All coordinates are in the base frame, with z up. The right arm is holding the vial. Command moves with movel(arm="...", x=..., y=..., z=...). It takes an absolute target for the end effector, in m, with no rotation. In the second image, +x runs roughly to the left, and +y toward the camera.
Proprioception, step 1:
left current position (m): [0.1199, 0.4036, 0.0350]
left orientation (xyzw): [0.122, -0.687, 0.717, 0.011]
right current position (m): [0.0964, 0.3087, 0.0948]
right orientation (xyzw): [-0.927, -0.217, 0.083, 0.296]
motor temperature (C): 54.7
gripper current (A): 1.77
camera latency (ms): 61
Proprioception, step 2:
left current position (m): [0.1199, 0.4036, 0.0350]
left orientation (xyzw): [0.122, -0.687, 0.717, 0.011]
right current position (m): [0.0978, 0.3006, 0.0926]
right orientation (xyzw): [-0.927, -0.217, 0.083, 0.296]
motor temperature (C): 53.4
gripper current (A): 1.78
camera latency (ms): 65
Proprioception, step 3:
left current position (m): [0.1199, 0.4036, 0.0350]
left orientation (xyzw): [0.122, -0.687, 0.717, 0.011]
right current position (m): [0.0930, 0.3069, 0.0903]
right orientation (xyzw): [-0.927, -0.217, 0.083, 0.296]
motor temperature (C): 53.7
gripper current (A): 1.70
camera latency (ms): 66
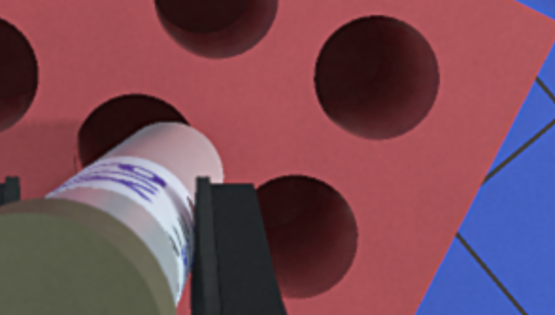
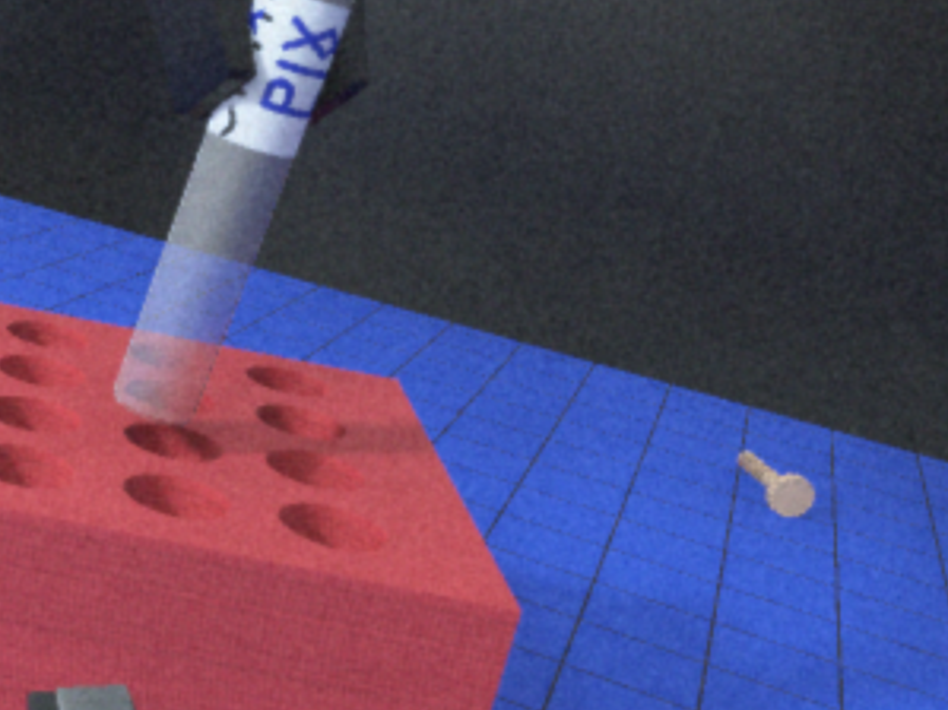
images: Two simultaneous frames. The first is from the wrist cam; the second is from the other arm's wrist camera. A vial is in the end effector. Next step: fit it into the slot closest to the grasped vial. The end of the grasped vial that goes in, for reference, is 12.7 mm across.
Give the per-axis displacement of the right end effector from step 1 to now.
[-0.0034, -0.0018, -0.0045]
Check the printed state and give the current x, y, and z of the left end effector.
[0.1199, 0.4036, 0.0350]
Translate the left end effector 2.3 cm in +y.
movel(arm="left", x=0.1199, y=0.4266, z=0.0350)
